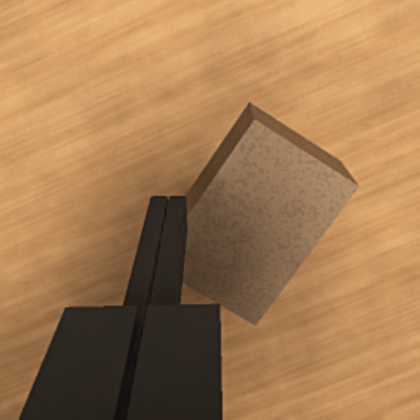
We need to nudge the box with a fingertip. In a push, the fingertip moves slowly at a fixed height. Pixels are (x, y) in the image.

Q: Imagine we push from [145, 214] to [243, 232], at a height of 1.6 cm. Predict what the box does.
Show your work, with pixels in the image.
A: In the image, it goes mostly right.
The center of mass is at [252, 210].
The push's line passes below the center of mass.
Pushing right, below the center of mass, turns it counterclockwise.
Answer: It slides, and turns counterclockwise by about 35° (seen from above).
